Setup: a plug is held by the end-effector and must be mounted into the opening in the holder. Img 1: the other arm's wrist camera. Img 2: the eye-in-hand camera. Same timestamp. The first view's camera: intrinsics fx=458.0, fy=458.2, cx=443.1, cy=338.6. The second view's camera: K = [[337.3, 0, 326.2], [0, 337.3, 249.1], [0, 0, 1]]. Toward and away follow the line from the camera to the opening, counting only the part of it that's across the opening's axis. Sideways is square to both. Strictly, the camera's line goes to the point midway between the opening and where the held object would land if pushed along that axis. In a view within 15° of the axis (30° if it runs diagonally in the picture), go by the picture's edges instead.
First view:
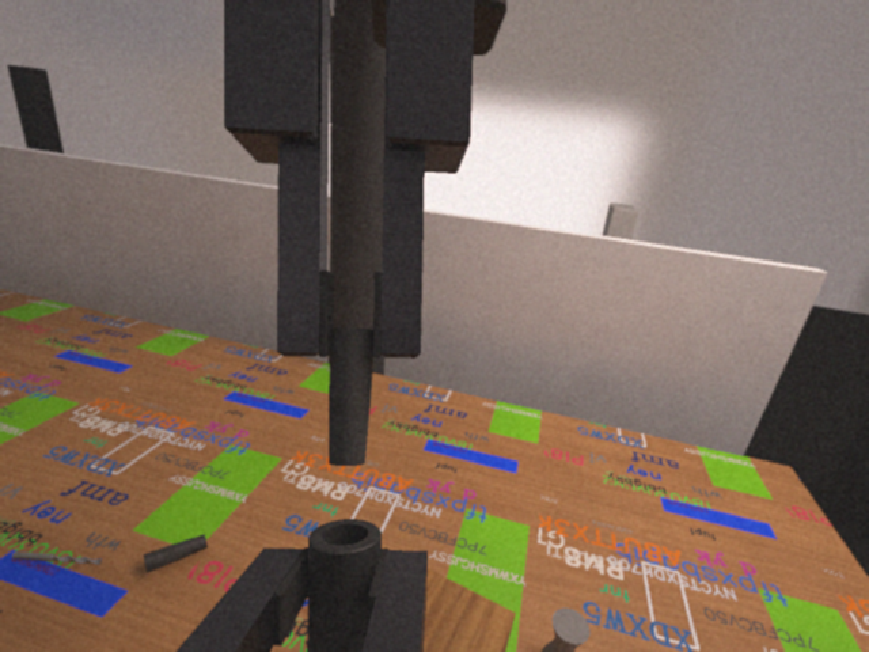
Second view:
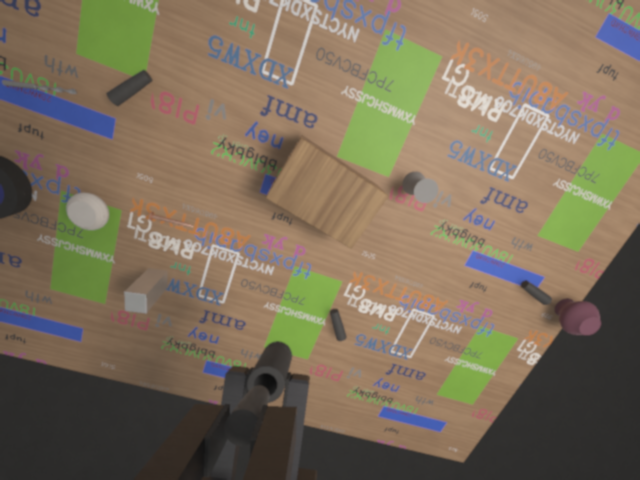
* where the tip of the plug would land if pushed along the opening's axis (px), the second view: (265, 380)
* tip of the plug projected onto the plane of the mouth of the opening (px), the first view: (345, 530)
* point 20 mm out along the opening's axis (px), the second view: (258, 402)
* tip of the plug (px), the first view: (346, 462)
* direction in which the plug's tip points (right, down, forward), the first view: [-0.03, 1.00, -0.09]
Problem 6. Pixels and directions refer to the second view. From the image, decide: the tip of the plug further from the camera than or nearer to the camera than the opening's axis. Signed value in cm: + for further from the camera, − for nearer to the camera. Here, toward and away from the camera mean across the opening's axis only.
-0.20
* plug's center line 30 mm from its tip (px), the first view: (352, 351)
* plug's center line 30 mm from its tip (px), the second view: (245, 421)
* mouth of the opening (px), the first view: (345, 533)
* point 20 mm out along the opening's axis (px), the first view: (346, 460)
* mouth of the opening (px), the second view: (265, 384)
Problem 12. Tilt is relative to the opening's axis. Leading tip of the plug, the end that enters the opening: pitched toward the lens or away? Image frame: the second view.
Away
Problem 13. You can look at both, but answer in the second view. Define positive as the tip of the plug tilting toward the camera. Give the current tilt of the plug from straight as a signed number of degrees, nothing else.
-8
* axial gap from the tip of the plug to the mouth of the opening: 1.86 cm
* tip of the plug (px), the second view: (258, 396)
